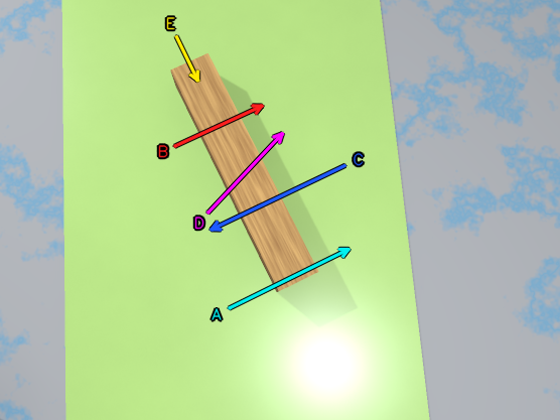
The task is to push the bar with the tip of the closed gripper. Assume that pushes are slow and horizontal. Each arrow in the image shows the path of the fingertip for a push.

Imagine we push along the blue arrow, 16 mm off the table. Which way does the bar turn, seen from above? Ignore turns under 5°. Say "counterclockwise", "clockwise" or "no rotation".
clockwise
